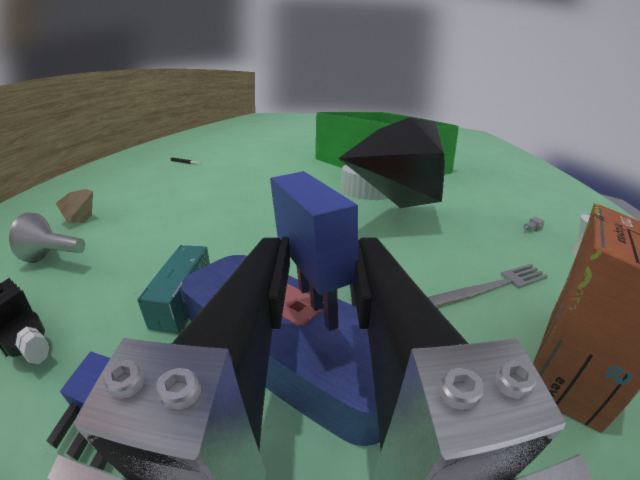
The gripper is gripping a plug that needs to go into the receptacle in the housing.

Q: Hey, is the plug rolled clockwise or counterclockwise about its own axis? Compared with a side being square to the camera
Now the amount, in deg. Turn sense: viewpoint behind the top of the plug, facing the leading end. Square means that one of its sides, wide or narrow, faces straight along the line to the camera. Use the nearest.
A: Counterclockwise, 22°

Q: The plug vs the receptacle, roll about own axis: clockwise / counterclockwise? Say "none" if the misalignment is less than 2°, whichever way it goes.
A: Clockwise

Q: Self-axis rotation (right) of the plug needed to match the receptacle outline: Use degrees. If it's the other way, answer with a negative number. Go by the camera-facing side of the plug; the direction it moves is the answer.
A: 27

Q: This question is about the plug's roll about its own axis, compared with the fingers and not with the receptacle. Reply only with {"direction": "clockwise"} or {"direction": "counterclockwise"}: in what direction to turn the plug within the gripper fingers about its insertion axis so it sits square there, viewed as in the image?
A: {"direction": "clockwise"}

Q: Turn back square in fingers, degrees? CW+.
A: +25°

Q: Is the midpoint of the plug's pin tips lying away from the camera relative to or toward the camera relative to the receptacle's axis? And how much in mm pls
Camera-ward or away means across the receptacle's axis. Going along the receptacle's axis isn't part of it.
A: Toward, 19.4 mm

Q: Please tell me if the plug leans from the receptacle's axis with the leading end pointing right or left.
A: Right

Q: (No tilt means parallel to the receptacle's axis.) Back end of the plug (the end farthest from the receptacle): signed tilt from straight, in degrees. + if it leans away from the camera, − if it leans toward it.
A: -2°

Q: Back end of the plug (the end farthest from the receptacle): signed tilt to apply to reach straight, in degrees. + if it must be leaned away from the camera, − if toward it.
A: 2°

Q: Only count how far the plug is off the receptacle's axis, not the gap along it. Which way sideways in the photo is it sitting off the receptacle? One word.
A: right

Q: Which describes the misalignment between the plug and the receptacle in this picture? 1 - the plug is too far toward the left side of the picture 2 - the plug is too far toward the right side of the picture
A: 2
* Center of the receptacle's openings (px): (277, 293)
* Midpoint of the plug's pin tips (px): (317, 307)
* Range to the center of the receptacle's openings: 14.2 cm
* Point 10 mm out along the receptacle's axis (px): (276, 275)
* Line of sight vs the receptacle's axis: 53°
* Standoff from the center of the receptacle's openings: 7.9 mm
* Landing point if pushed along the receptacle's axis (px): (316, 322)
